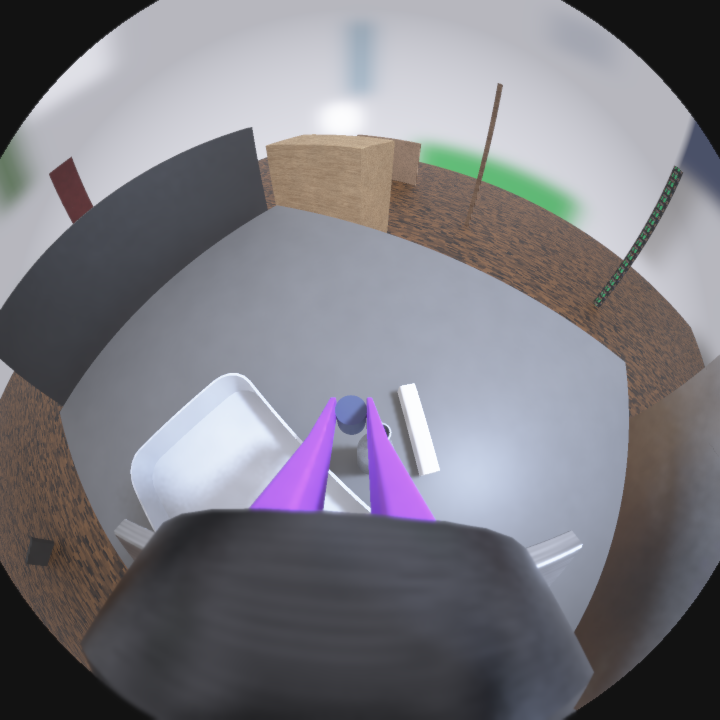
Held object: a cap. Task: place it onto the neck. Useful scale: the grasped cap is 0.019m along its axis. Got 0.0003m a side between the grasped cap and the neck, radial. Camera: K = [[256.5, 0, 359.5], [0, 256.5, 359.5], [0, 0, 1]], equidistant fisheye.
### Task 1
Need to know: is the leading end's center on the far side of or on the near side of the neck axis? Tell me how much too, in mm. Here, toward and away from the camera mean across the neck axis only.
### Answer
far side, 4.0 mm

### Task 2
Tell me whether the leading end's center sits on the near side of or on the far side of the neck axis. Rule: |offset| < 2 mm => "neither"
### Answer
far side
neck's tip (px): [380, 432]
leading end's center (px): [351, 421]
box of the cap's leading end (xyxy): [337, 408, 365, 435]
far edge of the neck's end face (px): [381, 422]
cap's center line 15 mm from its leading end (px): [351, 412]
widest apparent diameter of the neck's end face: 22 px
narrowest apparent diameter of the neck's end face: 21 px
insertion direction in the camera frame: [-0.01, 0.52, 0.85]
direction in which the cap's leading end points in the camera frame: [-0.01, 0.52, 0.85]
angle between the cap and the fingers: 44 degrees
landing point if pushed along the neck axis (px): [351, 422]
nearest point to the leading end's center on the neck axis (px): [381, 431]
